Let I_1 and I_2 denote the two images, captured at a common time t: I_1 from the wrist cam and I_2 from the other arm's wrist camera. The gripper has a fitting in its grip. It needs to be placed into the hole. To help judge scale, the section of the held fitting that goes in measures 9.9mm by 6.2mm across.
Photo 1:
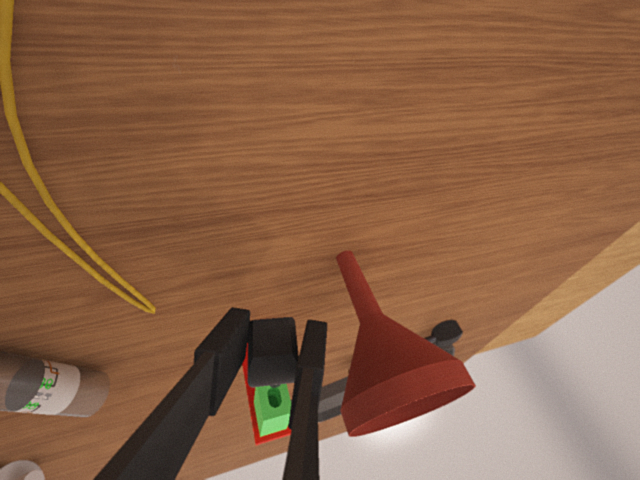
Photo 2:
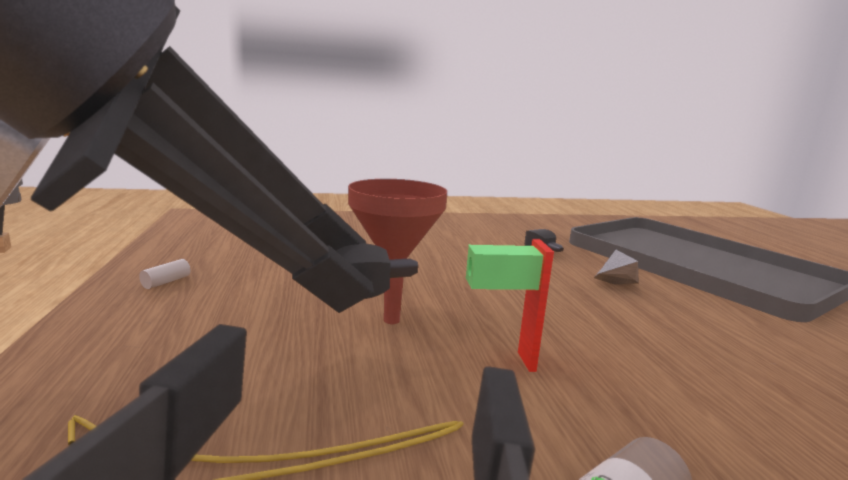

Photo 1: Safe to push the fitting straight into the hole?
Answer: Not yet. Tilt the fitting's back end 6° right, pivoting on its tip. Roll it 10° counterclockwise, as seen from its back end. Shift the fitting 2 mm right and 1 mm farther from the camera. Then guide it straight in.

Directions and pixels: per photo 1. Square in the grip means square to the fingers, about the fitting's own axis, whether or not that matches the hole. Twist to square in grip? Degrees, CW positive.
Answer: +15°

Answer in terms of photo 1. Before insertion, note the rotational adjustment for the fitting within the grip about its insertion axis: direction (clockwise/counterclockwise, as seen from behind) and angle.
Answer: Clockwise, 15°

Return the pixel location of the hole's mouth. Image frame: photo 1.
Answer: [274, 397]

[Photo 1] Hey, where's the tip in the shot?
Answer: [274, 379]

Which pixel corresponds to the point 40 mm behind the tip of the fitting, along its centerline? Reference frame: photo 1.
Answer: [272, 338]

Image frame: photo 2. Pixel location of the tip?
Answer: [417, 267]

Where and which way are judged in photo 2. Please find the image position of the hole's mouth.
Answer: [470, 266]

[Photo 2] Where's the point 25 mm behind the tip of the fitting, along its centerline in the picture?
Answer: [368, 270]

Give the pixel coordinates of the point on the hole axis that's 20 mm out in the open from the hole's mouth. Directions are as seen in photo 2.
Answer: [432, 265]

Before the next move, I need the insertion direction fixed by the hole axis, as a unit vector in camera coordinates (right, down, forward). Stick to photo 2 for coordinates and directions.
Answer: [0.99, 0.02, 0.14]

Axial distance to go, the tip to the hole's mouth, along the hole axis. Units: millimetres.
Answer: 28 mm

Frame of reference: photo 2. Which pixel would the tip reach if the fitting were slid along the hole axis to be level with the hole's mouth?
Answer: [470, 267]

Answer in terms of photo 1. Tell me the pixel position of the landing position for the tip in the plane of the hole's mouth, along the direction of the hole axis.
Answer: [270, 398]

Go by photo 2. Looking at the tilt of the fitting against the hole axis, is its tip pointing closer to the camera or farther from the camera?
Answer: Farther

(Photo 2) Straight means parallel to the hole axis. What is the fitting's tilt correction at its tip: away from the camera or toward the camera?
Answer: The tip needs 4° toward the camera.
